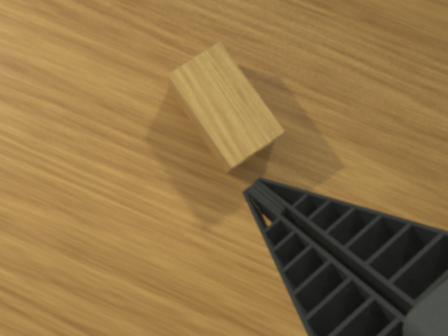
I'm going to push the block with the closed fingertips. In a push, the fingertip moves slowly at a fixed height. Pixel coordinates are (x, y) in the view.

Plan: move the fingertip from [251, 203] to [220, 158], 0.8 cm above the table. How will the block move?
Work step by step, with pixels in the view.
In the view, it goes mostly up.
The center of mass is at [223, 108]. Projected to the push's height, it's at [221, 112].
The push's line passes left of the center of mass.
Pushing up, left of the center of mass, turns it clockwise.
Answer: It slides, and turns clockwise by about 10° (seen from above).
